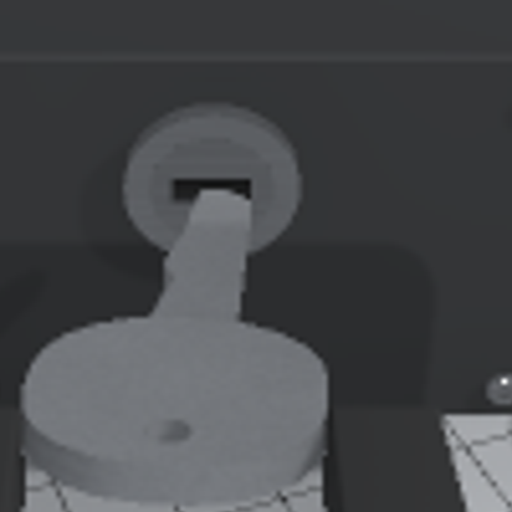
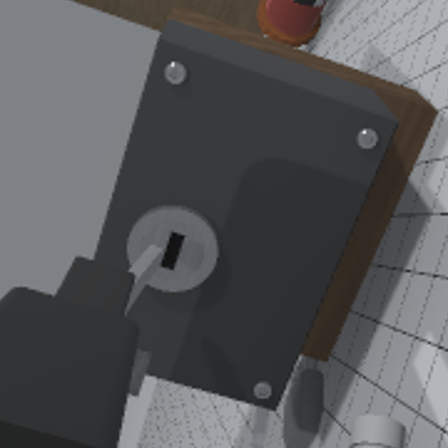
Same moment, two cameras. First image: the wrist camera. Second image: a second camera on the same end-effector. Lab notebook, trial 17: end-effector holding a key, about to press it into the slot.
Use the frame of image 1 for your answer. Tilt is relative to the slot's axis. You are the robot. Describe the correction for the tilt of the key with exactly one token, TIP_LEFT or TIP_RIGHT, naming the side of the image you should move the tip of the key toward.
TIP_LEFT

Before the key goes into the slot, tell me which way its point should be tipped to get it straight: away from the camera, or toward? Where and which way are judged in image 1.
Toward

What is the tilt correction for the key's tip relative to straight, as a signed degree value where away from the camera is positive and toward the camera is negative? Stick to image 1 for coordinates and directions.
-13.1°

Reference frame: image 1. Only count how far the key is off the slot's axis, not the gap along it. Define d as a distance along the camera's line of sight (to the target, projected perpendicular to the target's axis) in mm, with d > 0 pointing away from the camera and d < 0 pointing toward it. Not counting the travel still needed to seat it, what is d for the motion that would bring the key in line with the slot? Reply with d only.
3.4

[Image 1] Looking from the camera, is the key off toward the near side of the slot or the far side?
Near side
